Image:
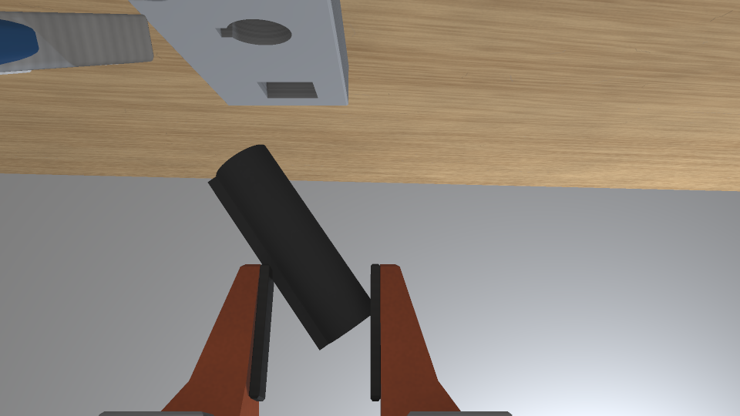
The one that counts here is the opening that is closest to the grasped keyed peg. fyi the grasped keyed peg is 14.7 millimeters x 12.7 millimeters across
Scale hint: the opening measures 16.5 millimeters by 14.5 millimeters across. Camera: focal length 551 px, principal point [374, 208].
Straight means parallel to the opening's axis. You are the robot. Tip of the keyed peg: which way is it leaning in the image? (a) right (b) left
b
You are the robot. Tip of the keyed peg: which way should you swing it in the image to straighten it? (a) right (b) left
a
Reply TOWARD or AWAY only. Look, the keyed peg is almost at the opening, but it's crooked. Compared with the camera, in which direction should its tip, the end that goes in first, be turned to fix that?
TOWARD
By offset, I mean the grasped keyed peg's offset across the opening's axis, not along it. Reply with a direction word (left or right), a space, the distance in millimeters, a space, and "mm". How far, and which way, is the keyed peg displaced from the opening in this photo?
left 3.4 mm
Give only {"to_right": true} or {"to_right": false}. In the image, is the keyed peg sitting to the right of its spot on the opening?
{"to_right": false}
